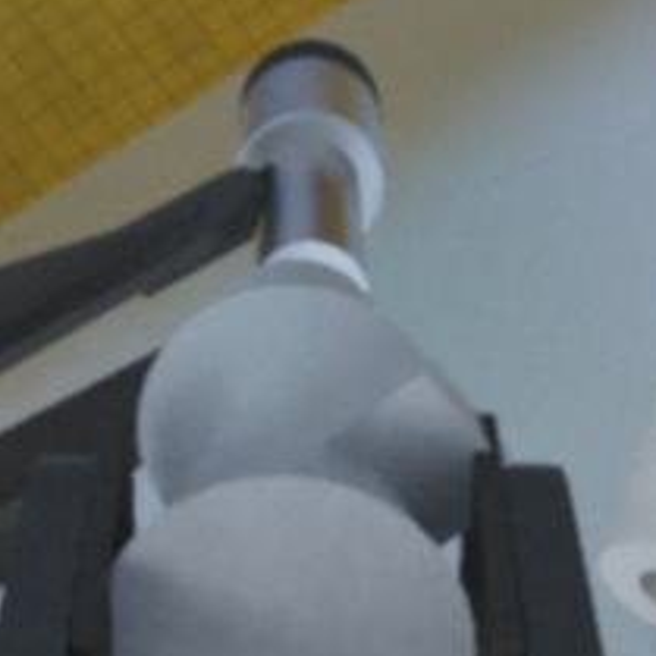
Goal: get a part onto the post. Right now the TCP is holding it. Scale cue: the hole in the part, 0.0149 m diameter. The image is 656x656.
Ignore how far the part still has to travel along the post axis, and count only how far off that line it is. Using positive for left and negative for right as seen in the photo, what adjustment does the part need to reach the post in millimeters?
-1.5 mm

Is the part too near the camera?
Yes
